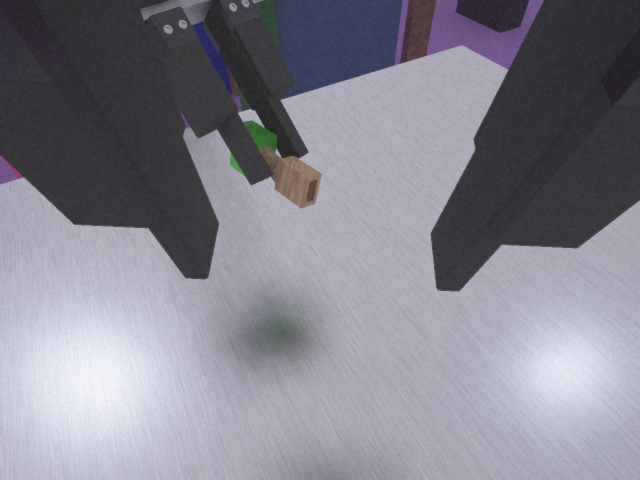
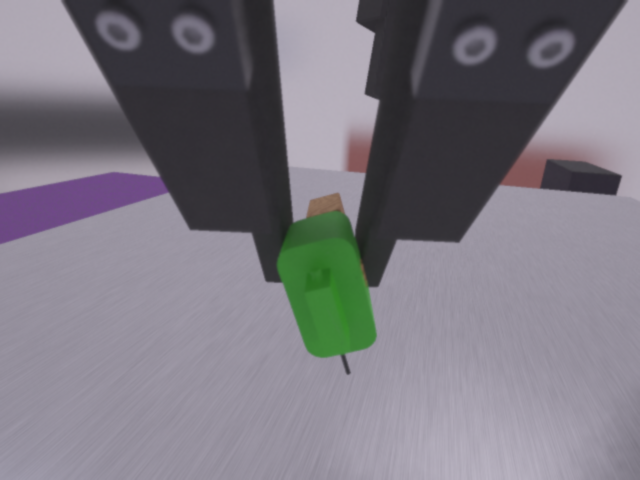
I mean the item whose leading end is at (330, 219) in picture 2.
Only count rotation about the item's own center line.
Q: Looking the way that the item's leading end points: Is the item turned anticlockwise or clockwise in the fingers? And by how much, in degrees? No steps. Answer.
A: 18 deg anticlockwise

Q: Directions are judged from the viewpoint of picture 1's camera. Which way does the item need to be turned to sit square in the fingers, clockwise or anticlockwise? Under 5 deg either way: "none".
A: anticlockwise

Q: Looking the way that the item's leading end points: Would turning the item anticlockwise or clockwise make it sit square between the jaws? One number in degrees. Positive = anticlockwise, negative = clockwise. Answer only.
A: -18

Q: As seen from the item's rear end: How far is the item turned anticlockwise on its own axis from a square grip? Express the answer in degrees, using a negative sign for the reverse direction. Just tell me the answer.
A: 18
